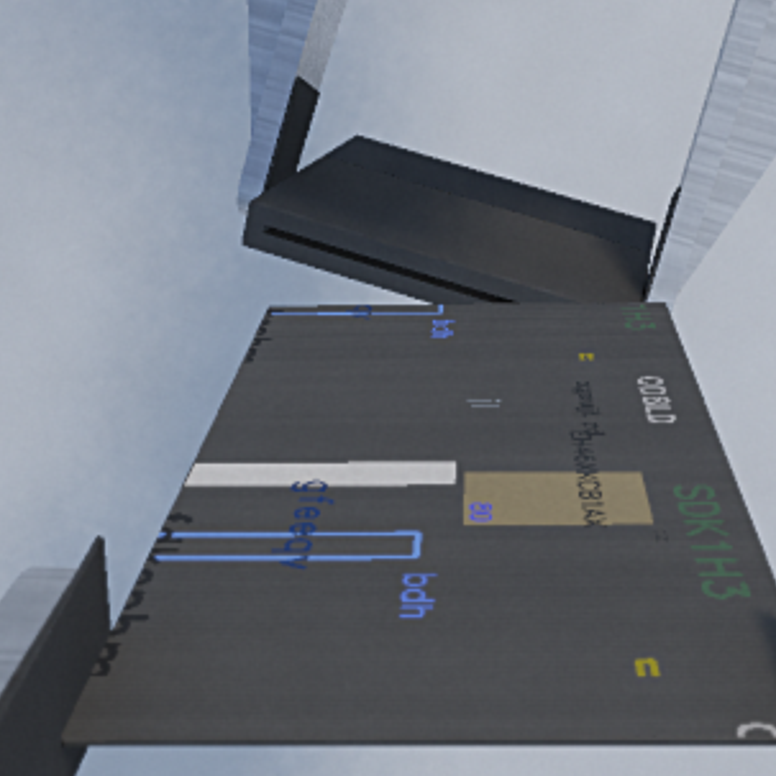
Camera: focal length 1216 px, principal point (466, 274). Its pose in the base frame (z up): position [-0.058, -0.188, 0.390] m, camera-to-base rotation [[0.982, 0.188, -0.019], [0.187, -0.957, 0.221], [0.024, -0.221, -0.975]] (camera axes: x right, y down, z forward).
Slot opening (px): (434, 281)
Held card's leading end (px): (466, 306)
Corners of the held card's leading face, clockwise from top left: (279, 305), (655, 302), (655, 308), (279, 311)
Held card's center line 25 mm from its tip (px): (463, 382)
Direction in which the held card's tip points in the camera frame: [0.02, -0.33, 0.94]
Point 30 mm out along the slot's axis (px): (382, 349)
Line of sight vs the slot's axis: 21 degrees
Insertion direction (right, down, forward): [0.19, -0.28, 0.94]
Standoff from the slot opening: 13.7 mm
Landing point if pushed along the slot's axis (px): (484, 278)
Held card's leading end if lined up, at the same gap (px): (412, 309)

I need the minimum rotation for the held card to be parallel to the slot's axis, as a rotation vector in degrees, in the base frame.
[-1, -9, -6]

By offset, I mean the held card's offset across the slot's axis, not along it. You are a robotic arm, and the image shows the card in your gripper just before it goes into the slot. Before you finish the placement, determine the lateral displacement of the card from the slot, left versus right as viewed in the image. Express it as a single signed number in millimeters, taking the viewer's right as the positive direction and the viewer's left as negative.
+7.6 mm

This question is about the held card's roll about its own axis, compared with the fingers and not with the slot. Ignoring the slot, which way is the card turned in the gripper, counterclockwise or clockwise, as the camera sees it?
It's turned counterclockwise in the gripper.

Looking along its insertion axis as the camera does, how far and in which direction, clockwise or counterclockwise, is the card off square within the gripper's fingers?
It's 2° counterclockwise off square in the fingers.

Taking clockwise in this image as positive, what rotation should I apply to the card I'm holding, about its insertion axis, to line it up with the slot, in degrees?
+15°

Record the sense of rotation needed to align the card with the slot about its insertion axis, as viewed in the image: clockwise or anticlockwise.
clockwise

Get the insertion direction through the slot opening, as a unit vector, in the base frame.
[0.12, 0.51, -0.85]

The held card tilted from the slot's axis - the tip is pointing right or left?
Left

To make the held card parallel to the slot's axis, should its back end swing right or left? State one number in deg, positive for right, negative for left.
-10

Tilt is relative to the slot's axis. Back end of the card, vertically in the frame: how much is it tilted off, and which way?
2°, down

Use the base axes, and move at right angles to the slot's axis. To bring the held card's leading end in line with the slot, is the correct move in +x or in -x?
-x
